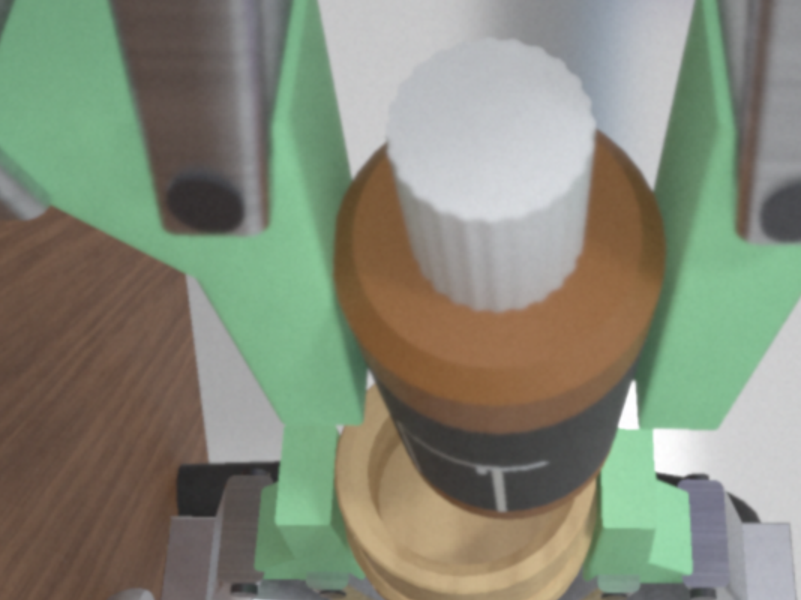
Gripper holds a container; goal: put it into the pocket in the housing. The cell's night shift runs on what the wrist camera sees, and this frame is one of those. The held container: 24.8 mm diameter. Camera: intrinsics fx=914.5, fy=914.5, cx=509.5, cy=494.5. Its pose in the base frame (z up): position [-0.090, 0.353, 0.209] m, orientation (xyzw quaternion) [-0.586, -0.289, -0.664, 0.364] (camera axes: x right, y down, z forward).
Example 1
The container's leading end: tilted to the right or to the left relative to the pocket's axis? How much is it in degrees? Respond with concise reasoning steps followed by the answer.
Leading end at (509, 419)
50 mm back along its center line: (492, 169)
If it were straight, that would be at (511, 118)
The difference has a component of 22.3 px to the left
At about 15.65 px/mm, that's 22.3 / 15.65 = 1.4 mm
Its rear end leans asin(1.4 / 50) = 2° that way, so its leading end points to the right
Final answer: 2 degrees right
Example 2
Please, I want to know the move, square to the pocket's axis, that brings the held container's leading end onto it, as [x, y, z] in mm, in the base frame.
[0.2, 0.9, -5.7]
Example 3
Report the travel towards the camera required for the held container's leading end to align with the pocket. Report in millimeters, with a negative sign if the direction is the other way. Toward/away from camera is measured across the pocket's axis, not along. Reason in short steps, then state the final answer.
Leading end at (509, 419), pocket at (465, 464)
Gap along the axis ≈ 15.4 mm
Pushed straight in, it lands at (508, 464)
Its miss has a component of 2.9 px nearer to the camera
Scale that way ≈ 7.1 px/mm
Offset = 2.9 / 7.1 = 0.4 mm
Final answer: -0.4
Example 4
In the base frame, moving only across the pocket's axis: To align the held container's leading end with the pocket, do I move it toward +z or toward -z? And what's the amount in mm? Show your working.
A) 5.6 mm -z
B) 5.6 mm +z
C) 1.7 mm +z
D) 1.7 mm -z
Move to the right ≈ -5.7 mm, along [-0.08, -0.09, 0.99]
Move further from the camera ≈ 0.4 mm, along [-0.60, 0.80, 0.03]
z: -5.7 × 0.99 + 0.4 × 0.03 = -5.6 mm
Final answer: A
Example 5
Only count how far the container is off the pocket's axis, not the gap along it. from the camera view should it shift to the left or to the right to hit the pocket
to the left
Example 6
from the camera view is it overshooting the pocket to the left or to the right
to the right
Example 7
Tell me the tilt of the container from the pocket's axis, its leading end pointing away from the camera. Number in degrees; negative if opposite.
+4
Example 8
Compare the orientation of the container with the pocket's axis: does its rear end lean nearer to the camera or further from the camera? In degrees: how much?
4 degrees nearer
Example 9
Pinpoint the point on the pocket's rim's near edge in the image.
(470, 560)
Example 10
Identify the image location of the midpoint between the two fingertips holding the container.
(501, 359)
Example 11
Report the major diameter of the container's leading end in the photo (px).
178
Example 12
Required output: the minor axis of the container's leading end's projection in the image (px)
168
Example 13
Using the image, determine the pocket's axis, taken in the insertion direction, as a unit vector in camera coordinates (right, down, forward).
[0.00, 0.31, 0.95]
